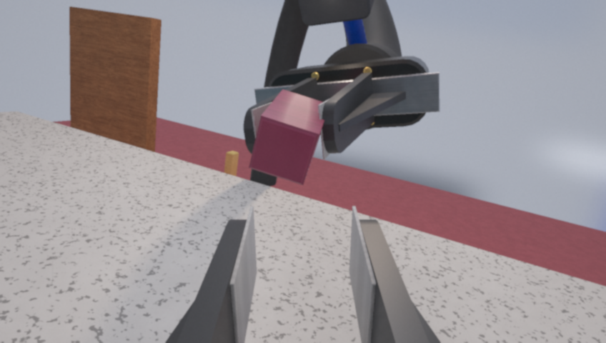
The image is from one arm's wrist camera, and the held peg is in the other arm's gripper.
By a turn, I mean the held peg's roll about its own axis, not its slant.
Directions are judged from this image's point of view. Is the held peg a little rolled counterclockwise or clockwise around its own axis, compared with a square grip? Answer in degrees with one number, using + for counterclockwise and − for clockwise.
-24.2
